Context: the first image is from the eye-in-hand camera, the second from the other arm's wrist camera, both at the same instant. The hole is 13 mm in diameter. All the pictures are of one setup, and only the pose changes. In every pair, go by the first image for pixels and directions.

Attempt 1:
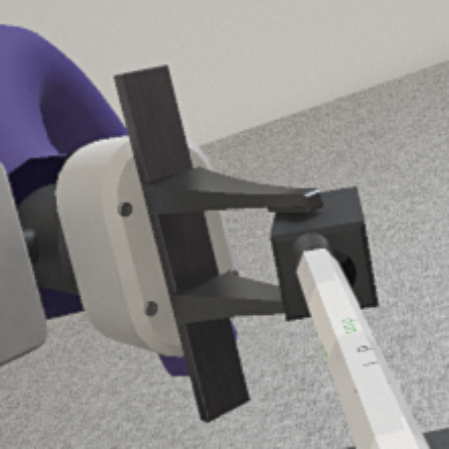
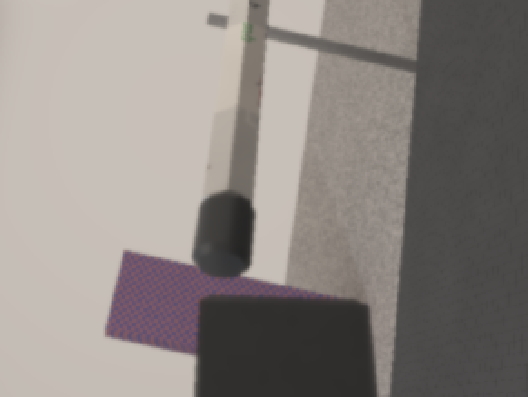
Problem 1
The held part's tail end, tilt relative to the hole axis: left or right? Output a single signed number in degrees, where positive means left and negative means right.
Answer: -8.1
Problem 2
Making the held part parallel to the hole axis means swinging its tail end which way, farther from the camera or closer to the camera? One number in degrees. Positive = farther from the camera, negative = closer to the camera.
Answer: -2.1
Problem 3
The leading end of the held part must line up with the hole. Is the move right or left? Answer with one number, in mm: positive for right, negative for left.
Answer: 4.7
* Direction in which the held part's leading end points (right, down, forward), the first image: [-0.13, -0.21, 0.97]

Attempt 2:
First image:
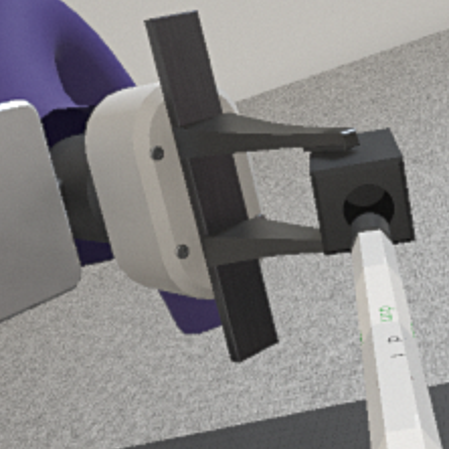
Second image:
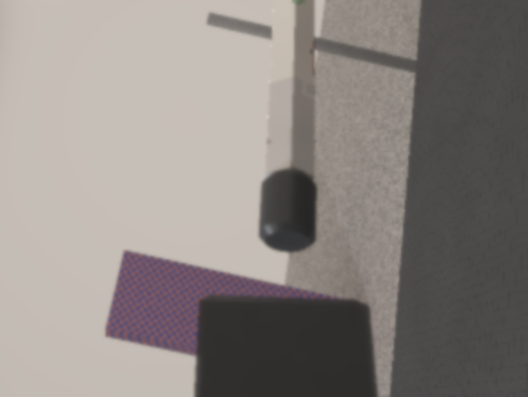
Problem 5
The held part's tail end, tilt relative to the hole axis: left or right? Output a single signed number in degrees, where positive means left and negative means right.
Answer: 0.7
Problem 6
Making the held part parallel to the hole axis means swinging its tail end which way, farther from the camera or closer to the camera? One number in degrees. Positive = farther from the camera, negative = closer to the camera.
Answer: -2.6
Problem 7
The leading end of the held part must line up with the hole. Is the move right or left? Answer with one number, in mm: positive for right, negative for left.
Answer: 0.9
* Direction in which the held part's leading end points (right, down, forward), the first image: [0.01, -0.26, 0.97]
